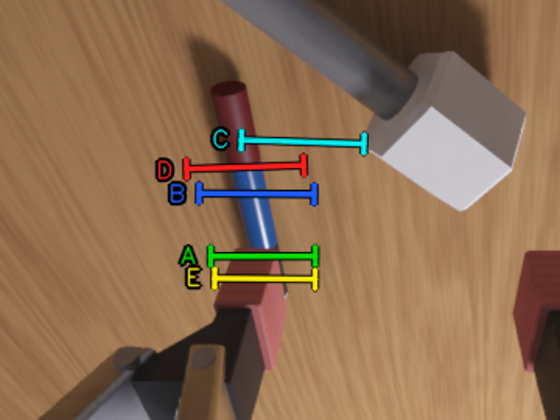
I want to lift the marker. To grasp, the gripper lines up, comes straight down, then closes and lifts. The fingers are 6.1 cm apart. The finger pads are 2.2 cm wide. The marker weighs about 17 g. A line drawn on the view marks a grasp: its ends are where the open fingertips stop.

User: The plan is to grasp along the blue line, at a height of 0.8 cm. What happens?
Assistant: It's held firmly, and lifts cleanly.
